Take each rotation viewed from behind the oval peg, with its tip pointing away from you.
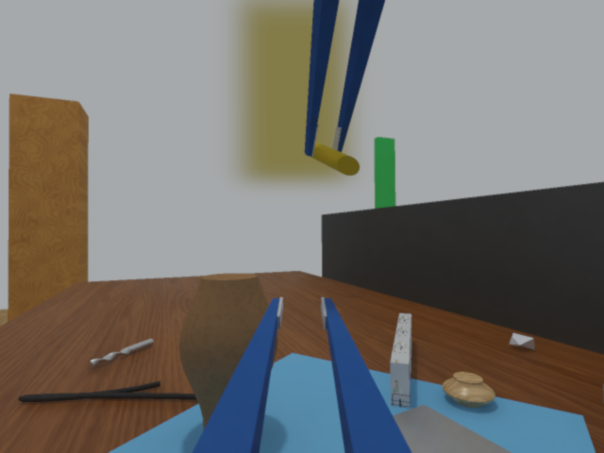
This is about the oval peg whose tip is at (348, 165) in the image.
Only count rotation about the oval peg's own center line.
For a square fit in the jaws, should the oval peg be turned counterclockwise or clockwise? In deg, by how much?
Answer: clockwise, 16 deg
